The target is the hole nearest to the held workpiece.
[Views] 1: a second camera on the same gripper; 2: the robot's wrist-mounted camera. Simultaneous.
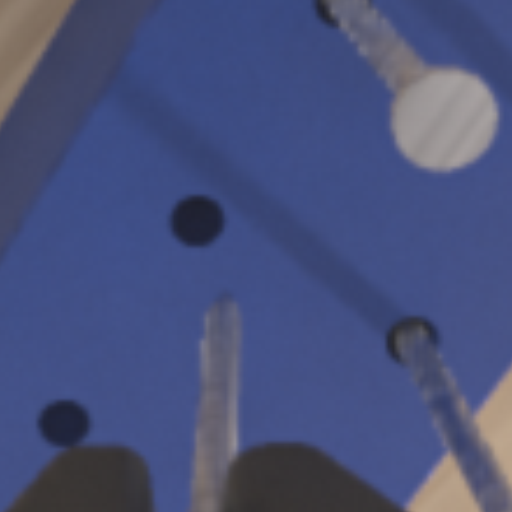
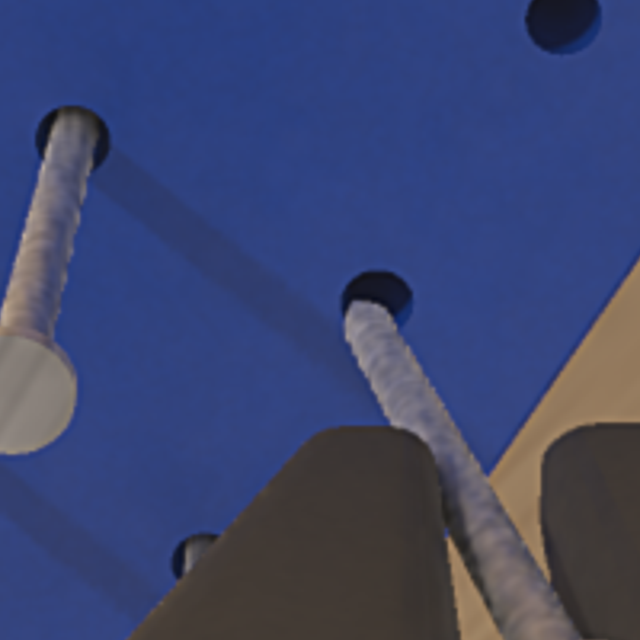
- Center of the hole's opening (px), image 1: [197, 221]
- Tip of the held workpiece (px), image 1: [225, 292]
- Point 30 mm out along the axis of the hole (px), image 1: [243, 388]
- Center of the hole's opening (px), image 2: [377, 303]
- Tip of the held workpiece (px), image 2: [355, 303]
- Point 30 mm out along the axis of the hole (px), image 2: [404, 572]
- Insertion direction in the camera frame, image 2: [0.00, -0.33, 0.95]
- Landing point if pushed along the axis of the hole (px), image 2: [351, 254]
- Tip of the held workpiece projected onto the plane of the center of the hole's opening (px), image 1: [215, 258]
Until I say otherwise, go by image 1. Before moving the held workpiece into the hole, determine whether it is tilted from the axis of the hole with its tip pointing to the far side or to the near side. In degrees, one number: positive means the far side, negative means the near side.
-4
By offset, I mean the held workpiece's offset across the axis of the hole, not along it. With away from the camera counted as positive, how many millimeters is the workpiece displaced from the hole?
3.5 mm
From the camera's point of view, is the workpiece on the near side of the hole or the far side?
The far side.
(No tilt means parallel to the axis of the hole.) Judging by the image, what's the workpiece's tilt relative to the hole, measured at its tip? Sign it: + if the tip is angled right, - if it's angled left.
10°
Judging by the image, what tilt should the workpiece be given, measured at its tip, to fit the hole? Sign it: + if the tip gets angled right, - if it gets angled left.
-10°
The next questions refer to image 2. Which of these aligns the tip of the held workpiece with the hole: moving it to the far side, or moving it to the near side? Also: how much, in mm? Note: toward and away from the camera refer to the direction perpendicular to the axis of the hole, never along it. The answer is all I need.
Far side, 3.3 mm
